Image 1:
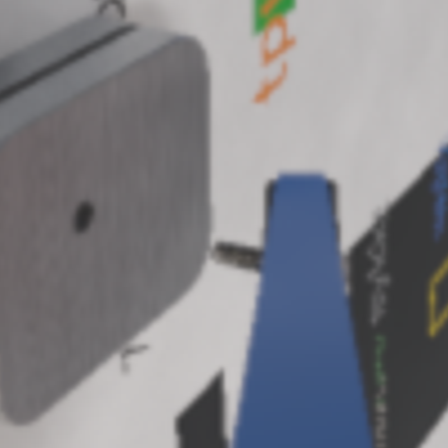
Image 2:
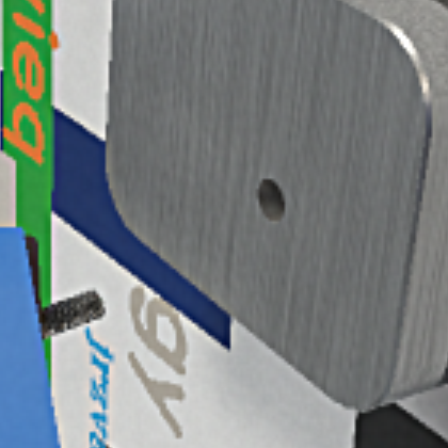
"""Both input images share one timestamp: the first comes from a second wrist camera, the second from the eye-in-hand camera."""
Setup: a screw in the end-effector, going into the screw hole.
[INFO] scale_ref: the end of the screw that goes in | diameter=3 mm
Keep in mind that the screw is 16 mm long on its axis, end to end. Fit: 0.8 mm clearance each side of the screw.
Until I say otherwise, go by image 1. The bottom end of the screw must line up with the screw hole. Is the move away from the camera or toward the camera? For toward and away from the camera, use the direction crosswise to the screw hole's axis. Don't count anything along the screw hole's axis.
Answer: away

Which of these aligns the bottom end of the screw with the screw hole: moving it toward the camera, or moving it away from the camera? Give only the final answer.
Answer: away

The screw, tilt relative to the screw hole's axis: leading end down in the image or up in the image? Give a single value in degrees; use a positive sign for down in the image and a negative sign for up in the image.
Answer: 4.0
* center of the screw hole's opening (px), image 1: (83, 217)
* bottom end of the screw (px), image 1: (217, 252)
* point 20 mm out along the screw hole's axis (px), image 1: (213, 255)
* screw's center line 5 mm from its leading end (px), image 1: (253, 259)
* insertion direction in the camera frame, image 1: [-0.88, -0.21, 0.42]
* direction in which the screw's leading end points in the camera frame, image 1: [-0.88, -0.13, 0.46]
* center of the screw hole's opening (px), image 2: (271, 200)
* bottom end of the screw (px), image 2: (97, 303)
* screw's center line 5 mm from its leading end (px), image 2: (52, 320)
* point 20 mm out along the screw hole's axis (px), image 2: (104, 243)
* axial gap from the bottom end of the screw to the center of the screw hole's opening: 23.3 mm
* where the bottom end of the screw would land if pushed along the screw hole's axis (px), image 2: (293, 249)
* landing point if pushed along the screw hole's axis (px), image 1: (61, 206)
